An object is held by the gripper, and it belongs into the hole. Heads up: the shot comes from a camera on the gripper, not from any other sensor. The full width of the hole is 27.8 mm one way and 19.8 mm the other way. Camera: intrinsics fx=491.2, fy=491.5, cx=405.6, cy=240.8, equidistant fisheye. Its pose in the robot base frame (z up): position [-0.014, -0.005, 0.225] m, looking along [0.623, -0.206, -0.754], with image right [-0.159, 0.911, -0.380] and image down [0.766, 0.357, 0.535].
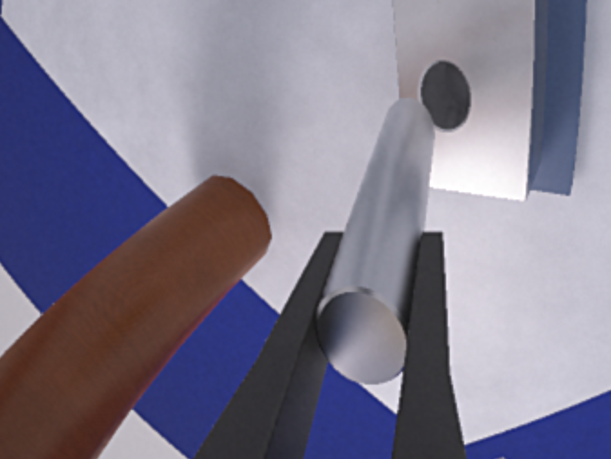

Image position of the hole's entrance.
[444, 97]
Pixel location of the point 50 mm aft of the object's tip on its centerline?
[390, 216]
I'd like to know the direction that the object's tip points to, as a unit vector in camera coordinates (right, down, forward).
[0.09, -0.58, 0.81]
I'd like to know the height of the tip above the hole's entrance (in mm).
37 mm
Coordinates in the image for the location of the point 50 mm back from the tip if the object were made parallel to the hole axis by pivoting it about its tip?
[330, 208]
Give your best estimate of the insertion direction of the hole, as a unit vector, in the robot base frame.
[0.00, 0.00, -1.00]
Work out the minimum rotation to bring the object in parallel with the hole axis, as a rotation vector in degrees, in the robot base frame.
[17, 3, 0]
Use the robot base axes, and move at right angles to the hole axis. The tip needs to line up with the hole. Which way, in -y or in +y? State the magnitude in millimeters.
-y, 1 mm
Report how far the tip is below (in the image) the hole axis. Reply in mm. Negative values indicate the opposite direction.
1
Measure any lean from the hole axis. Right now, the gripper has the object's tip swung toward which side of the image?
Left
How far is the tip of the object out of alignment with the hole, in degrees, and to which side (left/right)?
17 degrees, left
